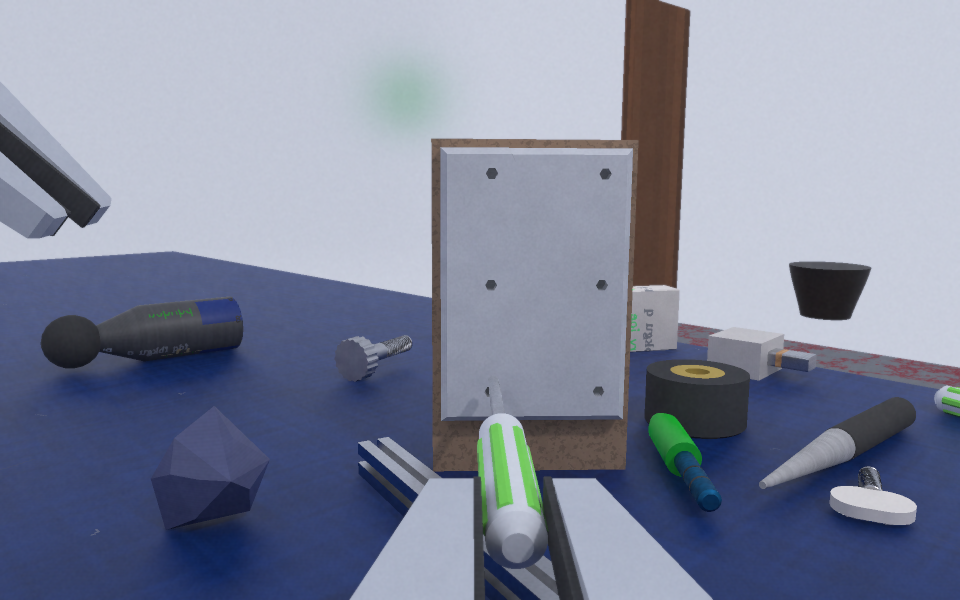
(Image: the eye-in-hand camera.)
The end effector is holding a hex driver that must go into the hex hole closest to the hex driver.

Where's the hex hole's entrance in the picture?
[490, 392]
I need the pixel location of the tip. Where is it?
[493, 380]
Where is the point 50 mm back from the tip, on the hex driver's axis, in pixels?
[502, 444]
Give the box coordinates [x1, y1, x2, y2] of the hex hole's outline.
[484, 387, 495, 397]
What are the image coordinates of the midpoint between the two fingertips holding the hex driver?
[511, 497]
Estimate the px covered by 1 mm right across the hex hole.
3.4
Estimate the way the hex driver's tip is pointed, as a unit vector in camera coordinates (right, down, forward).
[-0.02, -0.17, 0.98]
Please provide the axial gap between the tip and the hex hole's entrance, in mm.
6.6 mm
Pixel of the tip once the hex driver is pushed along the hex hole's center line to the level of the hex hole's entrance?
[492, 374]
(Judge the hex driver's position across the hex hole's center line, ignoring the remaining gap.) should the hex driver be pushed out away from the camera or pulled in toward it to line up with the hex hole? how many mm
pushed out away from the camera, 5.2 mm
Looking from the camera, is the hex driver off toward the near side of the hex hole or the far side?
Near side
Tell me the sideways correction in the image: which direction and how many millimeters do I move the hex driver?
Left, 1.6 mm
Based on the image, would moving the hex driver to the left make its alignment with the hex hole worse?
No
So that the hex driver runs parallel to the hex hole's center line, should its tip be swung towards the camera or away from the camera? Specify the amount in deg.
0°
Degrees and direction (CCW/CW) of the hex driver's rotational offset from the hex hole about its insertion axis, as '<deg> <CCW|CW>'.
16 CW
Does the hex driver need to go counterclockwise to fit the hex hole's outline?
Yes
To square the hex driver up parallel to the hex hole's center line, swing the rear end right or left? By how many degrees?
Right, 1°
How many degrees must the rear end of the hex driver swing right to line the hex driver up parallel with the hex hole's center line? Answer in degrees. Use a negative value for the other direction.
1
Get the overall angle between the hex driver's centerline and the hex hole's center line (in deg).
1°
